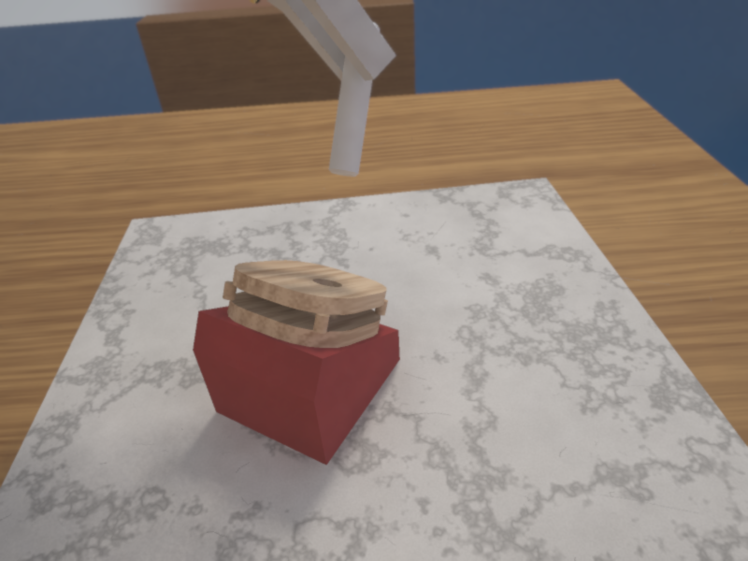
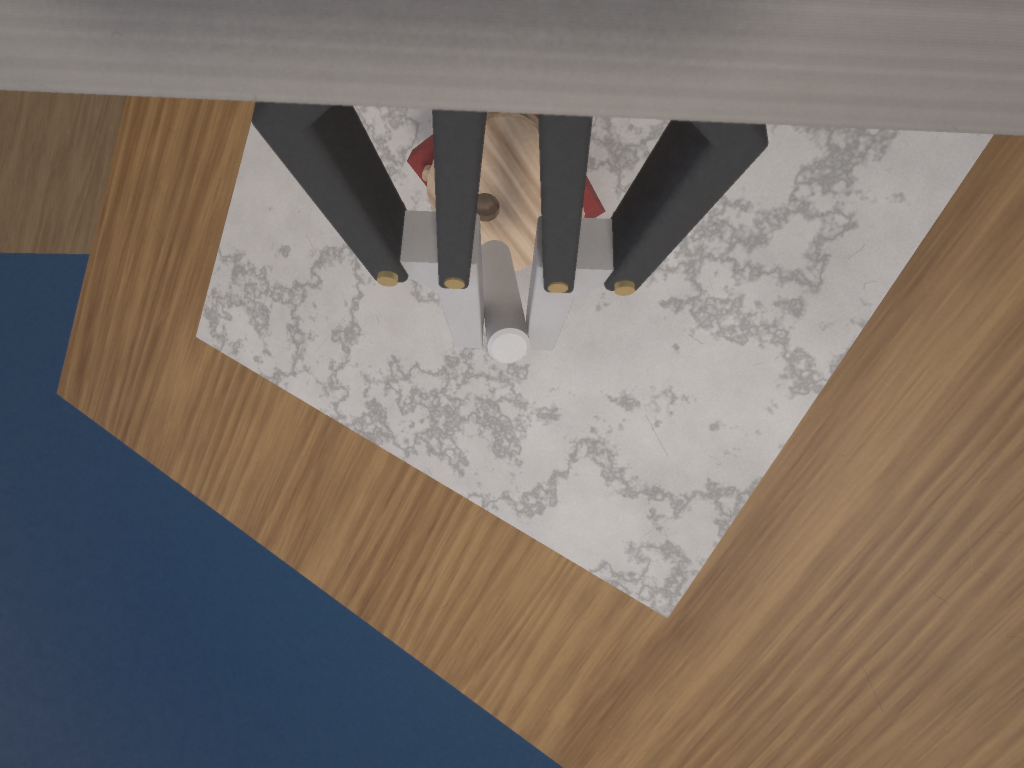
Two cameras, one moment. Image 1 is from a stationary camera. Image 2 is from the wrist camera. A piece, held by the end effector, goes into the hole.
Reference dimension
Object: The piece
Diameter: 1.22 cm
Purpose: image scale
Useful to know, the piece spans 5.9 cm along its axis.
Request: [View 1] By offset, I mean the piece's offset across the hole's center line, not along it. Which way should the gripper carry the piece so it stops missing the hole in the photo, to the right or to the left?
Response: It should carry it to the right.
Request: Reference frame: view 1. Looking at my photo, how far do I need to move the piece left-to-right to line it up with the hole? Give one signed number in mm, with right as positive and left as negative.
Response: +2.1 mm
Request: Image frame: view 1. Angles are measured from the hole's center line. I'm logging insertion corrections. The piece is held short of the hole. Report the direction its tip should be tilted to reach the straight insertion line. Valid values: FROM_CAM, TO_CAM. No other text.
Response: FROM_CAM
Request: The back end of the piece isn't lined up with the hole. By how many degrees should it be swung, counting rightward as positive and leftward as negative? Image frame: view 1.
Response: +2°
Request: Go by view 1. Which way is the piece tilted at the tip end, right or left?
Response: Right
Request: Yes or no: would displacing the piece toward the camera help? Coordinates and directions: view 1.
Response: Yes
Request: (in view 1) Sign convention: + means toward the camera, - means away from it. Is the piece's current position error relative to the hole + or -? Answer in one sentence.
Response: The error is -.
